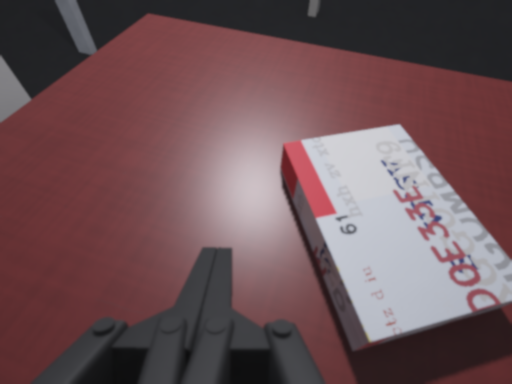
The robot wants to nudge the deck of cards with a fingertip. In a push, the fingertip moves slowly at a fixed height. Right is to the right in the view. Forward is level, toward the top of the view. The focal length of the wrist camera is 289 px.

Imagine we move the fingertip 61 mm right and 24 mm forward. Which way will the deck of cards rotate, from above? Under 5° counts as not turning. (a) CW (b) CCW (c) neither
c

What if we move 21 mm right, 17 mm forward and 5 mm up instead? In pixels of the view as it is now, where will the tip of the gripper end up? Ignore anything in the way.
(269, 227)
